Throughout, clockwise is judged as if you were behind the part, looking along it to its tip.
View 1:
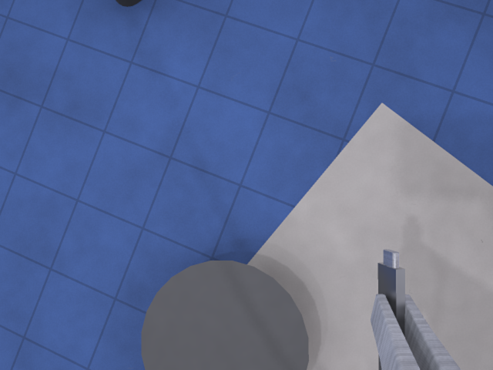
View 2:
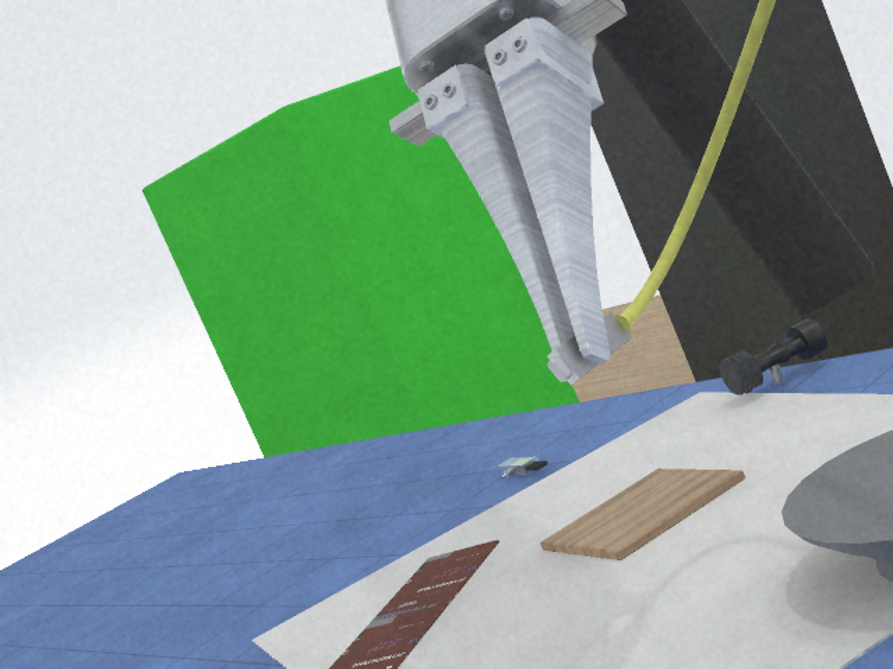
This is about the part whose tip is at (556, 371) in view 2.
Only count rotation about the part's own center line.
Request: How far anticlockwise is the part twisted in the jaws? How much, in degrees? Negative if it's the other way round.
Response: -13
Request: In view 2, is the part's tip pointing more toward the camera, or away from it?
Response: Toward
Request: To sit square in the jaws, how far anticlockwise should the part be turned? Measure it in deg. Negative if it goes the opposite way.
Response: 13
